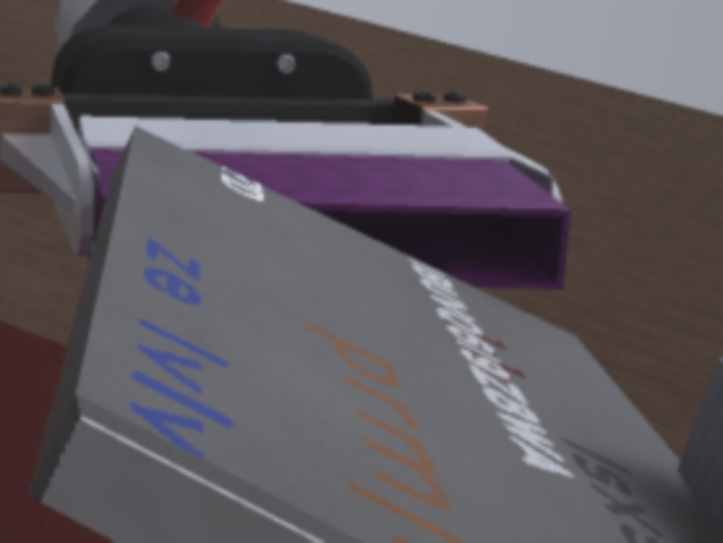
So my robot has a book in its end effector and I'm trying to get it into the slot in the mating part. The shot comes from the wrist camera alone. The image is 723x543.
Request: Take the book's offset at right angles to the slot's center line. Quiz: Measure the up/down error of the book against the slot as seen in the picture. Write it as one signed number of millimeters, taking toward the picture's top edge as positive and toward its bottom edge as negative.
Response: +2.4 mm
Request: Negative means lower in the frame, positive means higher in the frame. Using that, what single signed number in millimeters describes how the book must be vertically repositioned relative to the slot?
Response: -2.4 mm
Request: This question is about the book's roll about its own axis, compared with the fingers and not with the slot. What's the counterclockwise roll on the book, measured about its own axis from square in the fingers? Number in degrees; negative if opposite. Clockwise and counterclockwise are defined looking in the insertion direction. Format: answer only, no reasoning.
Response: -22
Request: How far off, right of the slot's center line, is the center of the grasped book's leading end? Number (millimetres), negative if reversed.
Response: -2.5
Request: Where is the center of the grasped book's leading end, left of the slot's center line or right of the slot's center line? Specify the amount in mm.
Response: 2.5 mm left
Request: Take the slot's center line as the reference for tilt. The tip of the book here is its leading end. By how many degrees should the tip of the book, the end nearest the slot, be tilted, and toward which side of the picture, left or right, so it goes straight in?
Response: 10° to the left
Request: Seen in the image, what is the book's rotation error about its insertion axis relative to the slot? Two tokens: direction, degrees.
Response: clockwise 22
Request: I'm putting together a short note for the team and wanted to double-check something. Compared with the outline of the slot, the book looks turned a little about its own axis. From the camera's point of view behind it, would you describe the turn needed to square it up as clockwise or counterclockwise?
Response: Counterclockwise
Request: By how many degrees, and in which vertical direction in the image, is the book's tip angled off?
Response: 4° down
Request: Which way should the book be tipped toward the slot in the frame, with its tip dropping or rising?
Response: rising
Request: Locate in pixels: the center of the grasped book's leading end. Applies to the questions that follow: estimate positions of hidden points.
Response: [335, 250]
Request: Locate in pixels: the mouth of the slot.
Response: [335, 244]
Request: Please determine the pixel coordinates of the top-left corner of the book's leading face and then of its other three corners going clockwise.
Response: [135, 129], [566, 335], [544, 377], [117, 169]
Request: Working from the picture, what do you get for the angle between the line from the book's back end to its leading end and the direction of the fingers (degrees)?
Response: 21
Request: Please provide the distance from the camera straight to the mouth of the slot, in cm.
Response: 19.6 cm
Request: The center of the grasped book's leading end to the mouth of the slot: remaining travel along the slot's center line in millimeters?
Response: 7.4 mm
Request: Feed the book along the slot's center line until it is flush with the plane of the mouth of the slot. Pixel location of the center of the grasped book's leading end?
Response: [322, 231]
